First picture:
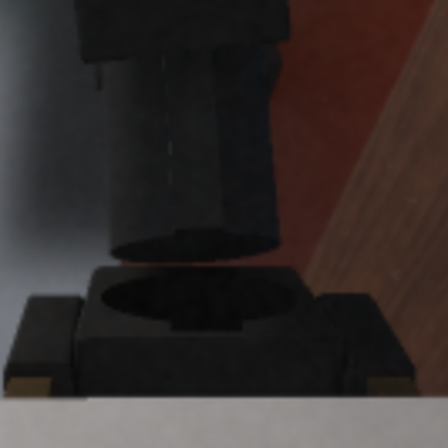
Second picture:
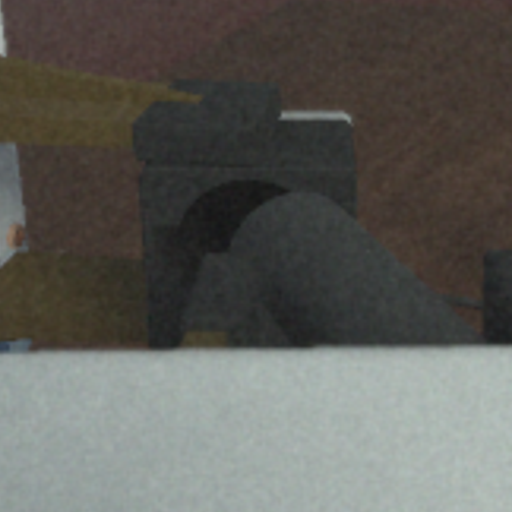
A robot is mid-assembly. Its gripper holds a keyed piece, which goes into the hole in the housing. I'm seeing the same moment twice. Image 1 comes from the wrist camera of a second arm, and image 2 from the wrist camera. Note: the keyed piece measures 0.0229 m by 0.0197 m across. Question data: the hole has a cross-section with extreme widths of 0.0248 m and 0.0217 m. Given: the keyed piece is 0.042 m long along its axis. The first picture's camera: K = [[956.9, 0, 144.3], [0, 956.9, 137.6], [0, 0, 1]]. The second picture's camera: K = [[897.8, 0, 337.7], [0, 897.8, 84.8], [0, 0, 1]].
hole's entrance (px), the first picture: [200, 295]
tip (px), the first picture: [195, 249]
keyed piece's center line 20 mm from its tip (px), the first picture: [184, 86]
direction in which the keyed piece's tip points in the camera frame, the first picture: [0.05, 0.96, -0.29]
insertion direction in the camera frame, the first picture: [0.00, 1.00, 0.08]
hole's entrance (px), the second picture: [249, 247]
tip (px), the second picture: [293, 257]
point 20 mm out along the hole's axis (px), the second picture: [237, 321]
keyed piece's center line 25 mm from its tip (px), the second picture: [363, 341]
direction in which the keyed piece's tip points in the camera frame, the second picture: [-0.38, -0.23, 0.90]
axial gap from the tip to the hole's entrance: 3.7 mm
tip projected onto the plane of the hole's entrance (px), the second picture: [294, 245]
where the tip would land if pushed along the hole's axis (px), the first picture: [195, 282]

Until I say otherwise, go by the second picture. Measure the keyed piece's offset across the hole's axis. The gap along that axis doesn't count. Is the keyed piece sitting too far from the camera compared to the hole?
No

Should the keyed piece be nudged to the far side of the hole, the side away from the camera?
Yes

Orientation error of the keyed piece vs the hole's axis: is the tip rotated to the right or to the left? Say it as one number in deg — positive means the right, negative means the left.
-21

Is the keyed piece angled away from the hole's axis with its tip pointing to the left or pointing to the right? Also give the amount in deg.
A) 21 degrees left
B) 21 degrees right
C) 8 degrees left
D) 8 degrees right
A

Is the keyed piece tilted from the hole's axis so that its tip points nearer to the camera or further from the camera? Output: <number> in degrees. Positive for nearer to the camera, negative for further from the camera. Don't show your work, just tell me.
-6

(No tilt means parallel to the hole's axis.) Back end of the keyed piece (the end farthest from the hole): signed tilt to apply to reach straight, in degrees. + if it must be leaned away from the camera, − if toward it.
6°
